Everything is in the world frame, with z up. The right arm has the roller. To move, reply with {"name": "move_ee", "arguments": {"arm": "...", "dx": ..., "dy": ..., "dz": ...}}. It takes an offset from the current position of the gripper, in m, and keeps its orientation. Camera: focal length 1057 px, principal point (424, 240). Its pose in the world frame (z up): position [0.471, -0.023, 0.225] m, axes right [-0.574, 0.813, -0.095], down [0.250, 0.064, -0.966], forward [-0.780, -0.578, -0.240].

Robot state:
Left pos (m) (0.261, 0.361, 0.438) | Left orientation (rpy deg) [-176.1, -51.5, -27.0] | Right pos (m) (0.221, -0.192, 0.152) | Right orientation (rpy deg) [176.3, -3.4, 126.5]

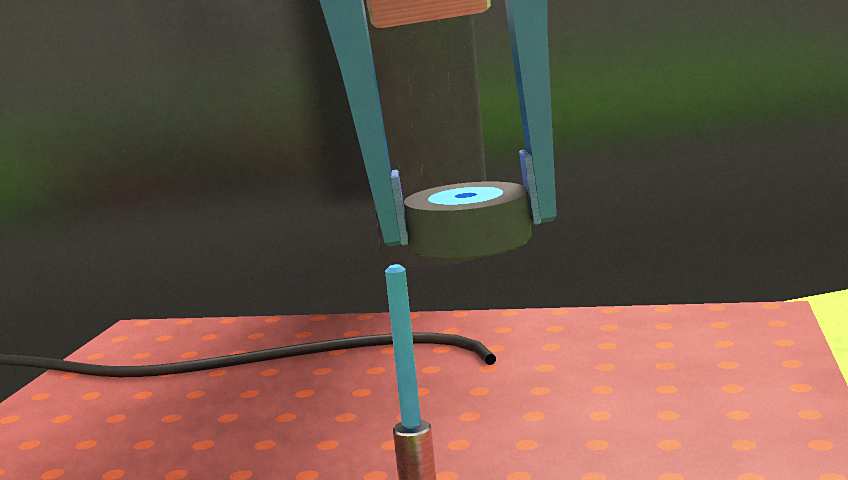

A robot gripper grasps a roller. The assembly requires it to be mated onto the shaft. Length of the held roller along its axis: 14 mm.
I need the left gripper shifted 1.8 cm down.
{"name": "move_ee", "arguments": {"arm": "left", "dx": 0.000, "dy": 0.000, "dz": -0.018}}

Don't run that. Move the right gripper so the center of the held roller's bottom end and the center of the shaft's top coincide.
{"name": "move_ee", "arguments": {"arm": "right", "dx": 0.004, "dy": -0.026, "dz": -0.008}}
